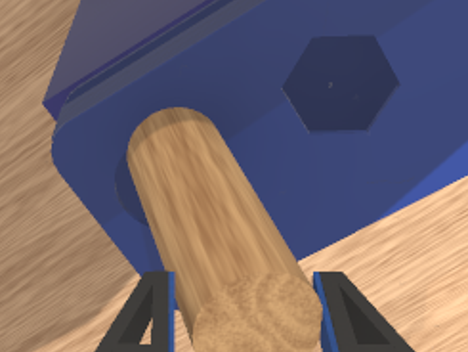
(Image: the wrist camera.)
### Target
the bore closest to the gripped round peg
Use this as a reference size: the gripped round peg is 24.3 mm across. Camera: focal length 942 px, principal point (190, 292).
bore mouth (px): (167, 183)
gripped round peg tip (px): (174, 153)
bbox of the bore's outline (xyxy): [114, 134, 221, 230]
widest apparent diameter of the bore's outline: 107 px
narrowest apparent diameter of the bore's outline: 95 px
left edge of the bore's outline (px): (114, 179)
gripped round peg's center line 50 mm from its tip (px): (219, 247)
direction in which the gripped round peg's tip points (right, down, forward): [-0.20, -0.51, 0.84]
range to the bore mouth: 24.7 cm
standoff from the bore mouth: 3.8 mm
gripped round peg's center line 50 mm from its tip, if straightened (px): (167, 260)
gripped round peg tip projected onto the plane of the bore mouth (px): (175, 147)
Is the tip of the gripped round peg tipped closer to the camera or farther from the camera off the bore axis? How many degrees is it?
farther, 4 deg
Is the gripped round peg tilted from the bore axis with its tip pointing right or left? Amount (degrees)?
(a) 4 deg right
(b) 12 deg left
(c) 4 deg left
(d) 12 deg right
b
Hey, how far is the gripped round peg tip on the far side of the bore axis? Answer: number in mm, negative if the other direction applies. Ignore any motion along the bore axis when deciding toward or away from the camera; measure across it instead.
-10.6
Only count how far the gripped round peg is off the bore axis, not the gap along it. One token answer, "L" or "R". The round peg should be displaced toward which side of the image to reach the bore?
L
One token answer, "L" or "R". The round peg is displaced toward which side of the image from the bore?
R
